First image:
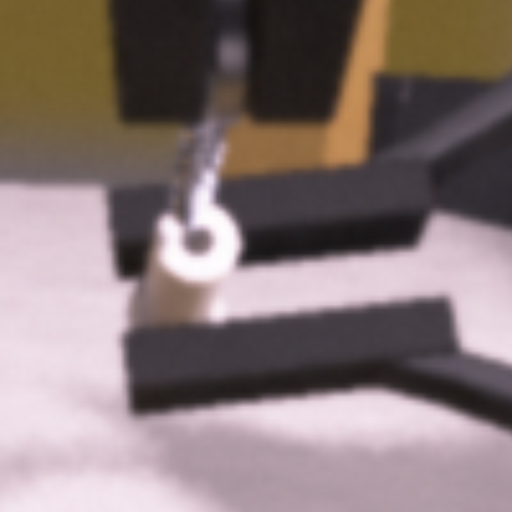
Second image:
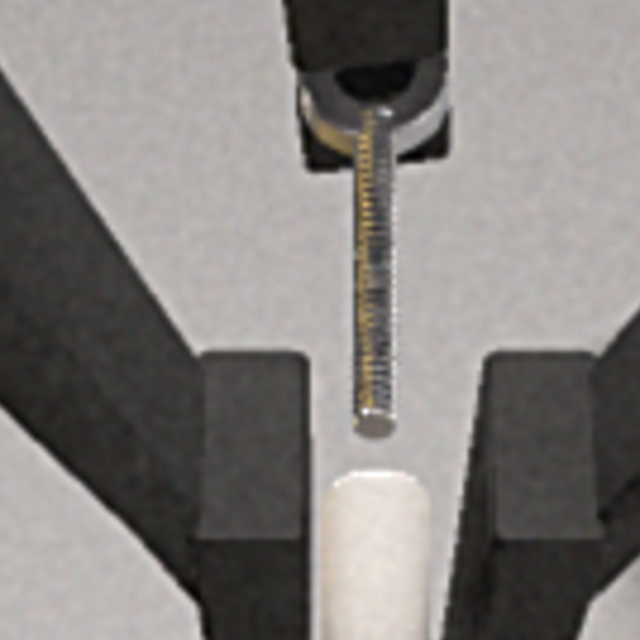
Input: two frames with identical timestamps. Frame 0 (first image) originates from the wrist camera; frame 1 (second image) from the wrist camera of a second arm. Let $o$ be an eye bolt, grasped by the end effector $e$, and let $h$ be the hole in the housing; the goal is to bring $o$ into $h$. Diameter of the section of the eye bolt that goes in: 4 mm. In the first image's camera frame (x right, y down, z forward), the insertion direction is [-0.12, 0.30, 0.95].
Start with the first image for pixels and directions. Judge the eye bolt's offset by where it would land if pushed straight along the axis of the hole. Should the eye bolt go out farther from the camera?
Yes

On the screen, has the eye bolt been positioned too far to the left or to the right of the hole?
It has been positioned too far to the left.

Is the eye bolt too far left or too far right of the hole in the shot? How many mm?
Left, 1.9 mm

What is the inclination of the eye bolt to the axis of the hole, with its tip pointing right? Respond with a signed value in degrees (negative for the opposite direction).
2

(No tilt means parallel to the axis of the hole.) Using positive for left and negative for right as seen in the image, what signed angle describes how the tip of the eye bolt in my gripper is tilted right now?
-2°
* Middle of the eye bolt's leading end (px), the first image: [187, 212]
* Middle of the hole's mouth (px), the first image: [197, 240]
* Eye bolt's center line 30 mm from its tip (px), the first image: [217, 67]
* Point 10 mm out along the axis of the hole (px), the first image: [208, 203]
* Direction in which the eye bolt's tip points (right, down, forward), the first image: [-0.10, 0.31, 0.95]
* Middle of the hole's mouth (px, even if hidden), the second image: [375, 499]
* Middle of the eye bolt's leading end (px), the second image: [374, 427]
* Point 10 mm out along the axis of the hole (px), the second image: [374, 389]
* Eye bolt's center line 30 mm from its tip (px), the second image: [375, 123]
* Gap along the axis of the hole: 7.8 mm
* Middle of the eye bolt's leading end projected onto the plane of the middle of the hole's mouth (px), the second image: [375, 512]
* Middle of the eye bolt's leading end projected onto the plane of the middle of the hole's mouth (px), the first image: [179, 241]
